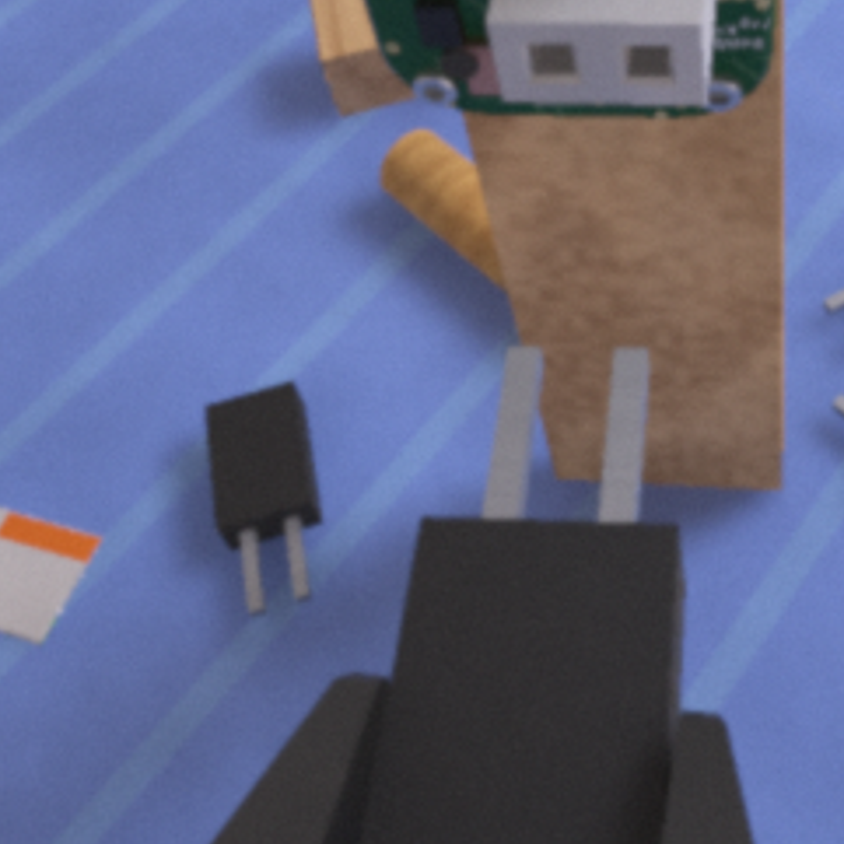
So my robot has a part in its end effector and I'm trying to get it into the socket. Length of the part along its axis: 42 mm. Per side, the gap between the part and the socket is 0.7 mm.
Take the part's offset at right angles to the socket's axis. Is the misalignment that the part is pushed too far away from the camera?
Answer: Yes

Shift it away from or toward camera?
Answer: Toward

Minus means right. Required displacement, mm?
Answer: 1.9 mm

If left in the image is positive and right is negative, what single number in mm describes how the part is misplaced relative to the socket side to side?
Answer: -1.9 mm

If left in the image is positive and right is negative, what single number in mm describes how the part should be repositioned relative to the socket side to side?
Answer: +1.9 mm
